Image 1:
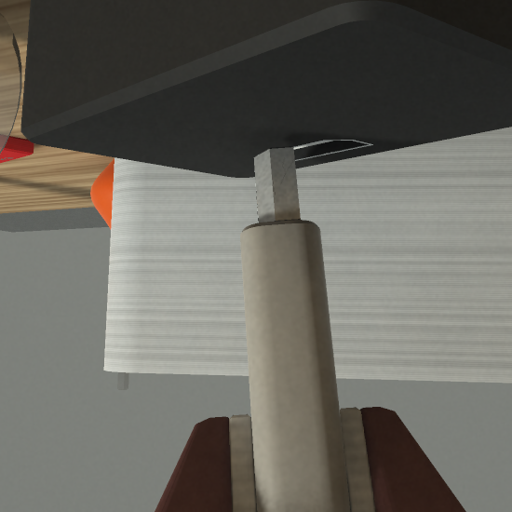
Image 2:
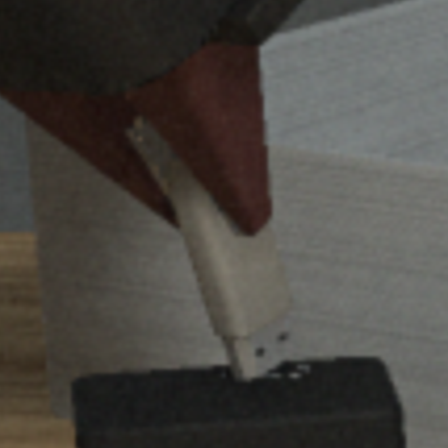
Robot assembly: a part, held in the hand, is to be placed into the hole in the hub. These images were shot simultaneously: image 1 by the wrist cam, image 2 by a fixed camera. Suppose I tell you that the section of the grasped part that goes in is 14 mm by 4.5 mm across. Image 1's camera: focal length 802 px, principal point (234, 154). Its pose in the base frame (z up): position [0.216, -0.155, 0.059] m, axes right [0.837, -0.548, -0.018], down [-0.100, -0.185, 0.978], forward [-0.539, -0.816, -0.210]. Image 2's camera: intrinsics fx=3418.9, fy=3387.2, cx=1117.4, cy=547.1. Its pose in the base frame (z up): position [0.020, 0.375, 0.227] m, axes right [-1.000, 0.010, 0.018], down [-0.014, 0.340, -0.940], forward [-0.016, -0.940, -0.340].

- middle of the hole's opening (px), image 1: (310, 150)
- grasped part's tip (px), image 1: (273, 171)
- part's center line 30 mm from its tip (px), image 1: (295, 435)
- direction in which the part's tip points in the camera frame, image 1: [-0.06, -0.91, 0.42]
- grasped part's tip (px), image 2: (269, 364)
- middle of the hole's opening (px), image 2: (267, 372)
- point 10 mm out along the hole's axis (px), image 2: (263, 322)
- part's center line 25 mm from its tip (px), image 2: (231, 242)
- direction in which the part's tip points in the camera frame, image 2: [0.16, 0.87, 0.47]
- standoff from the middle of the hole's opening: 3 mm
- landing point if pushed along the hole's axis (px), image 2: (270, 382)
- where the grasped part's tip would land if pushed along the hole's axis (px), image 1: (273, 143)

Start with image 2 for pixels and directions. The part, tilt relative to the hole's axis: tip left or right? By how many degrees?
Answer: right, 12 deg

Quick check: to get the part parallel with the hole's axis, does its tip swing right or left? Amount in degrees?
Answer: left, 12 deg

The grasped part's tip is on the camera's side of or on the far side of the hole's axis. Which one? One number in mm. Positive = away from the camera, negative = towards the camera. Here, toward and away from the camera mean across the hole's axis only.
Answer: -6

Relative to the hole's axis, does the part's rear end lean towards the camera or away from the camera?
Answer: towards

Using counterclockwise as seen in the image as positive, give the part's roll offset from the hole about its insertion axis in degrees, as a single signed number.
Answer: 42

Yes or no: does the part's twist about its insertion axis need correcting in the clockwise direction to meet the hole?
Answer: Yes
